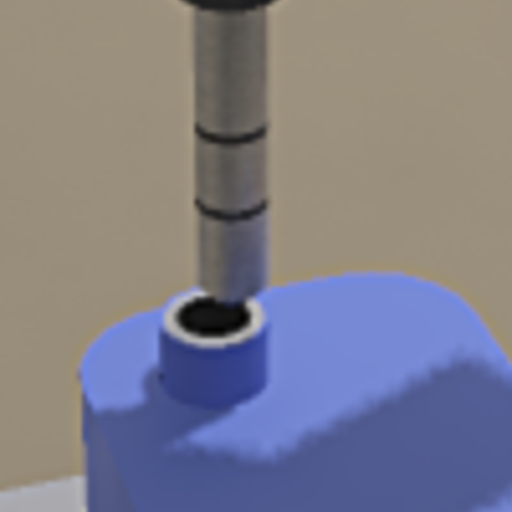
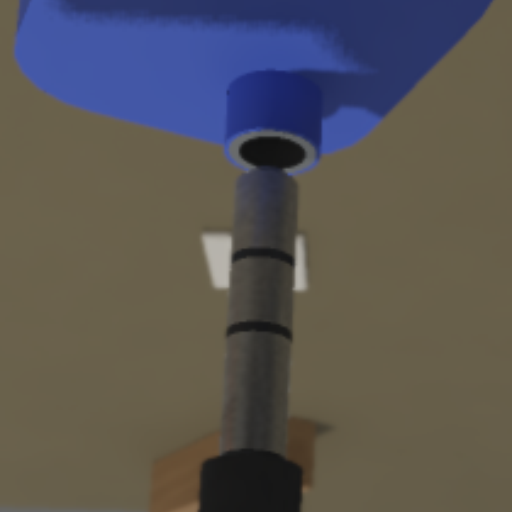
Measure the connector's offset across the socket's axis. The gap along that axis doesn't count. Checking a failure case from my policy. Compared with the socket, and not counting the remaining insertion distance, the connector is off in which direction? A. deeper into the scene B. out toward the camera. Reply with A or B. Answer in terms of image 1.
B
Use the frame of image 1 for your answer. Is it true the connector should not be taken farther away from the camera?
No
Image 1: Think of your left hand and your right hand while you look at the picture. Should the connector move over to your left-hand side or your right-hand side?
It should move over to the left-hand side.
